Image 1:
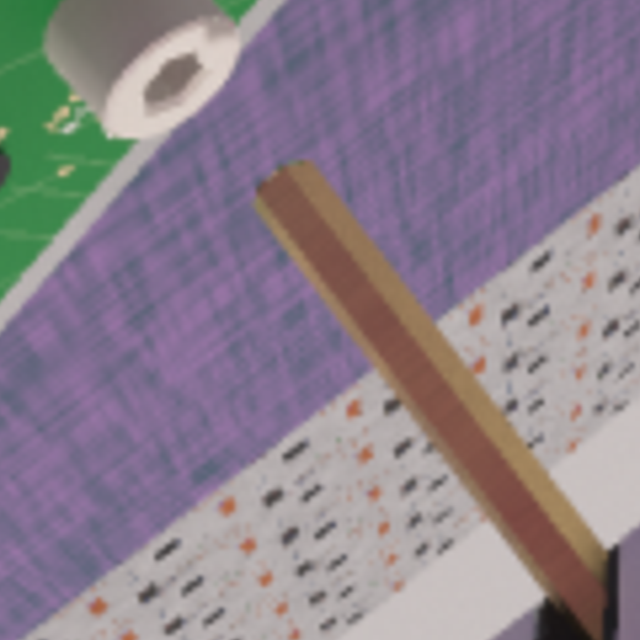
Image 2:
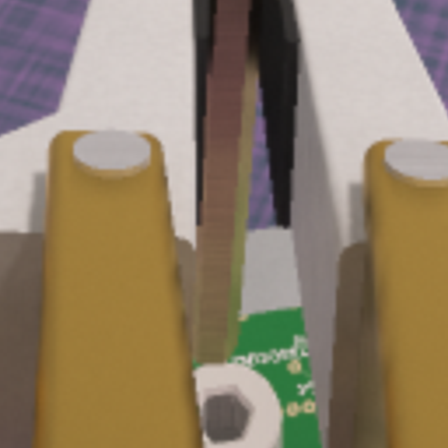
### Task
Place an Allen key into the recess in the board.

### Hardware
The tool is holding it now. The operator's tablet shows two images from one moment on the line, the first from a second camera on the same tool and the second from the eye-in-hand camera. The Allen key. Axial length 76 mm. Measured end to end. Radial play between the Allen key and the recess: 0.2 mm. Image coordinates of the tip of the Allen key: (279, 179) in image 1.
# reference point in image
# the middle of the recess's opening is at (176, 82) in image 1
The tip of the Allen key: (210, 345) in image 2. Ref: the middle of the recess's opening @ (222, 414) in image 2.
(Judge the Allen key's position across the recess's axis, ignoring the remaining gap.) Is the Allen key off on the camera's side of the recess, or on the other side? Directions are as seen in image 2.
the other side

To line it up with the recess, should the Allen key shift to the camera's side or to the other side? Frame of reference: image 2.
the camera's side

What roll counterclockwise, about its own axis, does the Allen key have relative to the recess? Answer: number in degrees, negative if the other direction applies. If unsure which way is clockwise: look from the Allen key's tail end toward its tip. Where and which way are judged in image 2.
-8.1

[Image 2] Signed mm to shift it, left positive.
-1 mm

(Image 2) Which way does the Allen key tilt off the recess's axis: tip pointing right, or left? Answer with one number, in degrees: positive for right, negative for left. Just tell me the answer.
-4.9

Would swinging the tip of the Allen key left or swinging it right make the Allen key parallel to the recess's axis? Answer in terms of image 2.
right

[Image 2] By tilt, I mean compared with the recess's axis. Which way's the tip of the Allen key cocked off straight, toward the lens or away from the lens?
Toward

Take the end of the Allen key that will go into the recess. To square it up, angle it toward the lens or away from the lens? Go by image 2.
Away from the lens
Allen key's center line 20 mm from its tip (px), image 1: (426, 375)
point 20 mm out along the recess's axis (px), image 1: (330, 260)
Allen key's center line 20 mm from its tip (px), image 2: (218, 215)
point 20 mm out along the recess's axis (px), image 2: (216, 306)
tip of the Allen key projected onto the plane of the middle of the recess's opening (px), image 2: (214, 406)
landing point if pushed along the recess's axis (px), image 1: (189, 76)

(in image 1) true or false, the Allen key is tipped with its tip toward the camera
true
